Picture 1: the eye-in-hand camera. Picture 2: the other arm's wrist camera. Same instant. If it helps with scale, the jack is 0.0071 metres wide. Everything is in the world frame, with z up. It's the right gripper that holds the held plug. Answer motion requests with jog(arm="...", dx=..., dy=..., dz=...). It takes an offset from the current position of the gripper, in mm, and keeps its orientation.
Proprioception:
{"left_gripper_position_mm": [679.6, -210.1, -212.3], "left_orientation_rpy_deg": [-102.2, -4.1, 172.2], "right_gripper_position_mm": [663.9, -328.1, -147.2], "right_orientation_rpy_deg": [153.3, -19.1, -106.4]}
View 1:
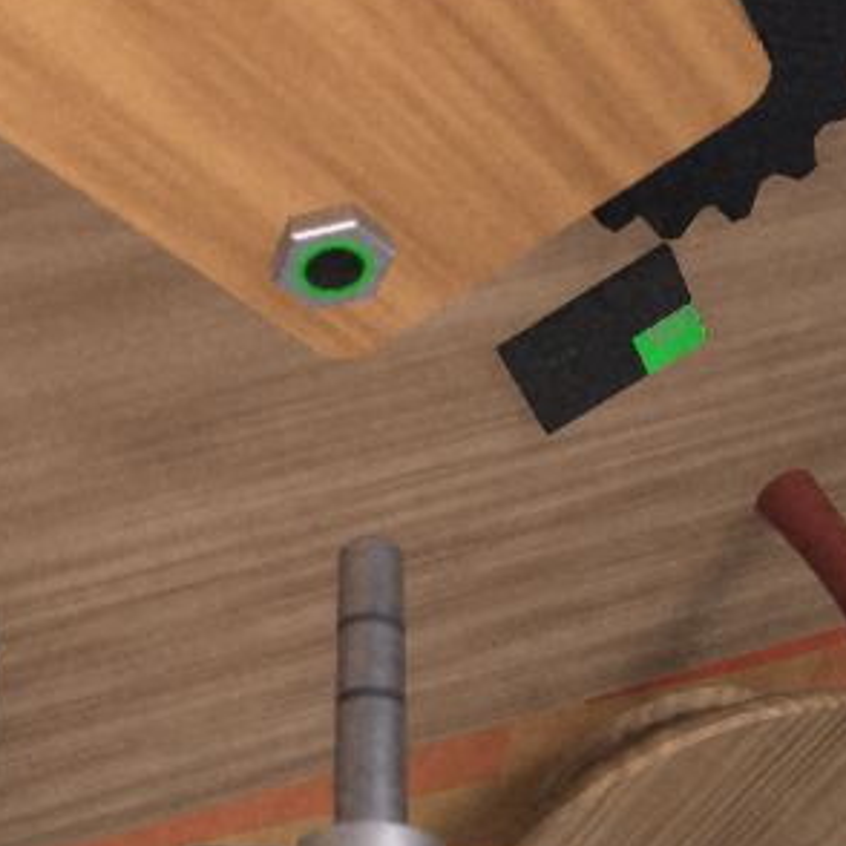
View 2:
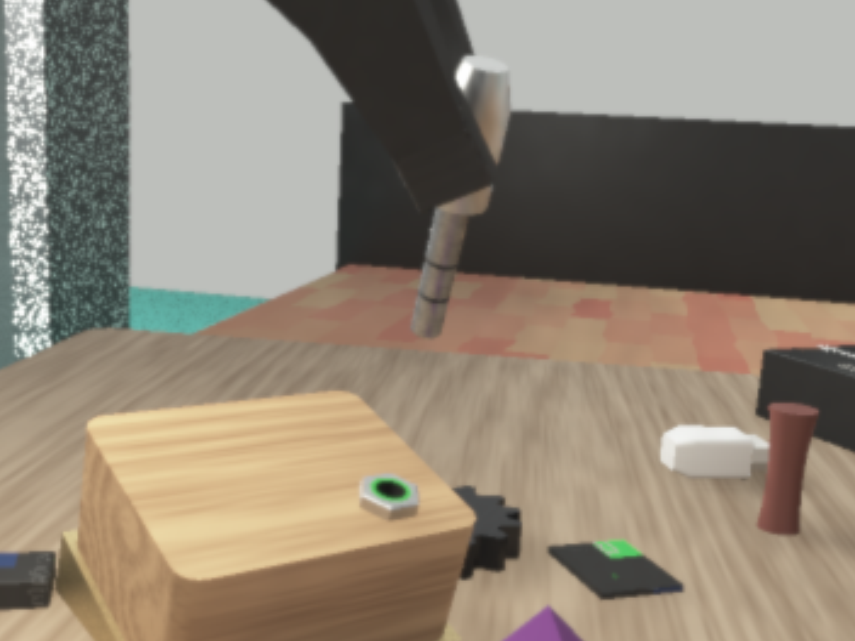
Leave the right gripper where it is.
jog(arm="right", dx=0.0, dy=0.0, dz=0.0)
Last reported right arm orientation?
[153.3, -19.1, -106.4]
